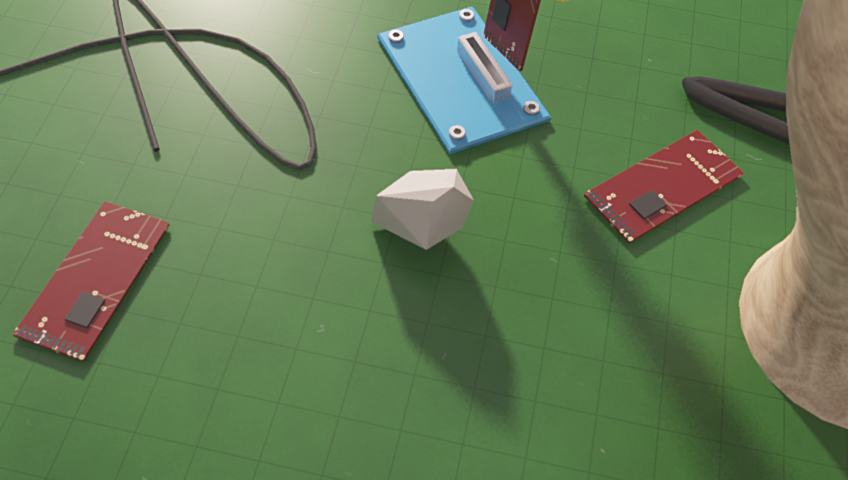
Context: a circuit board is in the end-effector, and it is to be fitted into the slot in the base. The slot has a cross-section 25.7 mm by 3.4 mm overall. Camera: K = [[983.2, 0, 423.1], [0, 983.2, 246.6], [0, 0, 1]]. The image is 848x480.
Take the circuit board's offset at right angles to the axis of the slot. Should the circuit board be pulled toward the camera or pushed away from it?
pulled
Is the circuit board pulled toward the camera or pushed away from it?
pushed
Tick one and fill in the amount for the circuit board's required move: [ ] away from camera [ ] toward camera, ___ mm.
Toward camera, 3.2 mm
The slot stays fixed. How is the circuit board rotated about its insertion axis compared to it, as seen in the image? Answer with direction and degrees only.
counterclockwise 5 degrees
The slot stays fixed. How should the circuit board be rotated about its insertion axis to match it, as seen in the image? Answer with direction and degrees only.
clockwise 5 degrees
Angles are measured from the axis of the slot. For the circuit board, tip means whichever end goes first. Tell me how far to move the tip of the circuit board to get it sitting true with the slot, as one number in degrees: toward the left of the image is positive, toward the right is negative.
-4°
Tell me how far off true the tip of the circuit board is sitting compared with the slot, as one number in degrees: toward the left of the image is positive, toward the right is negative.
4°
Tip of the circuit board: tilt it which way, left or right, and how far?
4° to the right
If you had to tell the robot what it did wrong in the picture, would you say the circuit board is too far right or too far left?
I'd say it's too far right.
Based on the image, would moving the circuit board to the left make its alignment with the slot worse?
No
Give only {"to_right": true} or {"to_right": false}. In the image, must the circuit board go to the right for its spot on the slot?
{"to_right": false}
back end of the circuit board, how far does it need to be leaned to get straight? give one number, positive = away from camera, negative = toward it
-11°
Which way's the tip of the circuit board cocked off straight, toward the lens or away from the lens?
Toward
